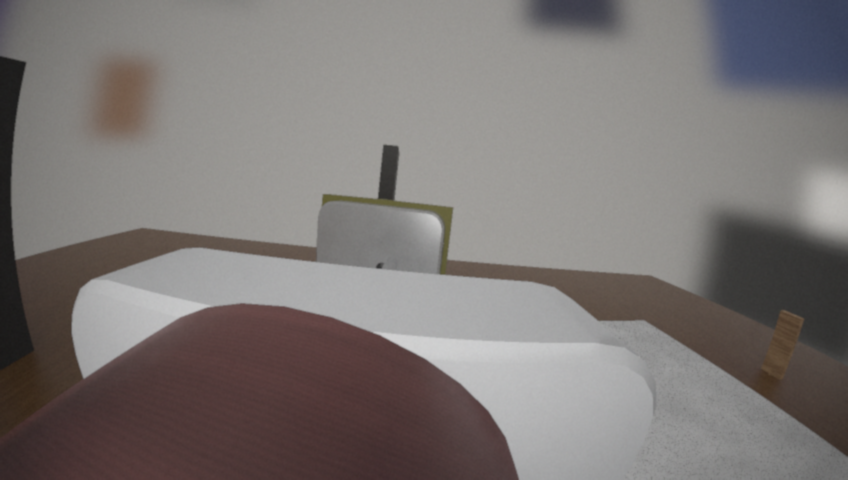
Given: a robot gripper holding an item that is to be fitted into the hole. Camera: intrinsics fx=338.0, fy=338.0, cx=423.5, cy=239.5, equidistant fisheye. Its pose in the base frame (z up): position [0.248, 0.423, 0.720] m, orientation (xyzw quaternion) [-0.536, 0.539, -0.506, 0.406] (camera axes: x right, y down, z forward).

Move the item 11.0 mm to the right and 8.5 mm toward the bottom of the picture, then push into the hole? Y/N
No. That move goes the wrong way. Swing the item's tail end 7 deg to the left, pivoting on its tip. Shift the item 11.0 mm to the left and 8.5 mm toward the bottom of the picture. Then slide it straight in.
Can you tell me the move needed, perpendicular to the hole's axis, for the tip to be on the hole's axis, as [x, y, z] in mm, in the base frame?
[2.3, 9.8, -9.6]
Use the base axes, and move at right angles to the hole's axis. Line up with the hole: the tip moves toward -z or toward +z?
-z
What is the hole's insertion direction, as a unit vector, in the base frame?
[0.97, -0.23, 0.00]
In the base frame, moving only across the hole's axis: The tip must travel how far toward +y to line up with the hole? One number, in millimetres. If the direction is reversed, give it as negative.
9.8
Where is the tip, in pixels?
(391, 262)
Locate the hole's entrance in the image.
(381, 268)
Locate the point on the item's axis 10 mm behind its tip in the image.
(389, 268)
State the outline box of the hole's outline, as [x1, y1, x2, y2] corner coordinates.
[375, 262, 387, 274]
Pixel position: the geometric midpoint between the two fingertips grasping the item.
(381, 289)
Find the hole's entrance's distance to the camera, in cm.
18.4 cm
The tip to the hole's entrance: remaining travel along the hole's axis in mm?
23.4 mm
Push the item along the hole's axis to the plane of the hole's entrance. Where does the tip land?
(401, 253)
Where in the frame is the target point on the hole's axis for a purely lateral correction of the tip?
(369, 279)
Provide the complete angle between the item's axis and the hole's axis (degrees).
8 deg
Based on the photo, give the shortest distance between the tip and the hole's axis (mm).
13.9 mm
